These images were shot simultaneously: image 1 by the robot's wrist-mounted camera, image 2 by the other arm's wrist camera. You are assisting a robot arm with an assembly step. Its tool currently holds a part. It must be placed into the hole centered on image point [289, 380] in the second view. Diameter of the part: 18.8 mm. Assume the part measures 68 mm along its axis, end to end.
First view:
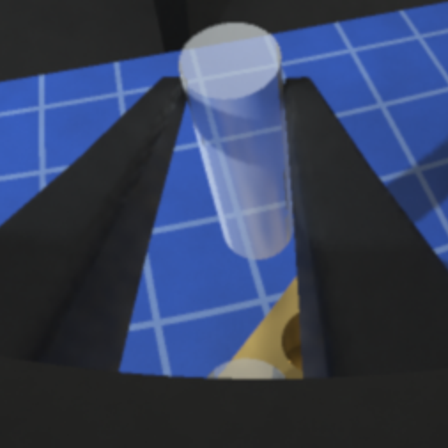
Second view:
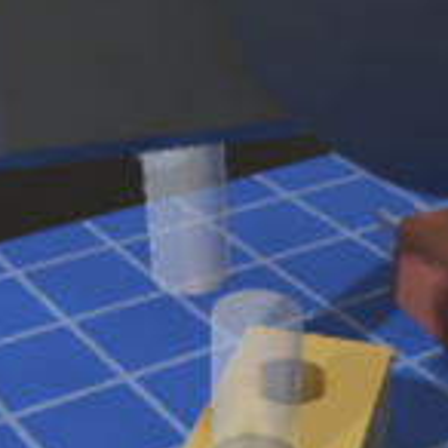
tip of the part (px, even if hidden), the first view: [258, 229]
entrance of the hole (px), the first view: [318, 340]
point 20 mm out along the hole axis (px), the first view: [325, 312]
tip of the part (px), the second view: [191, 276]
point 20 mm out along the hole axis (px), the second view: [291, 308]
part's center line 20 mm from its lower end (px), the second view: [187, 207]
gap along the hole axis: 17.6 mm
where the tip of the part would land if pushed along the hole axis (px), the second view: [191, 337]
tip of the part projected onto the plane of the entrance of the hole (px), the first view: [258, 259]
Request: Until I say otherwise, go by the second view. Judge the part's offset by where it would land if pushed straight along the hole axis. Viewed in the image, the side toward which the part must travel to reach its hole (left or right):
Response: Right
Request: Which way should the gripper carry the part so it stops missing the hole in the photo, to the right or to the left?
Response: It should carry it to the right.
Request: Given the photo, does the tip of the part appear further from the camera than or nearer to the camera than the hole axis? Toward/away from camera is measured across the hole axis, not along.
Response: further
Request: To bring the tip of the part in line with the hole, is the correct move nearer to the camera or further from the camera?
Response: nearer
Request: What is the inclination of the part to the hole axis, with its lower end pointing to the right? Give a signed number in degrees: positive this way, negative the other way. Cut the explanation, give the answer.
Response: 3
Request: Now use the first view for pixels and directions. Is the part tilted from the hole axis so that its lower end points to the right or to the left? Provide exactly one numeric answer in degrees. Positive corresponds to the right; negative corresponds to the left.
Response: 4
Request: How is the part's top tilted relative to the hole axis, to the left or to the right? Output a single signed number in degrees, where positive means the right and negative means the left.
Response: -4
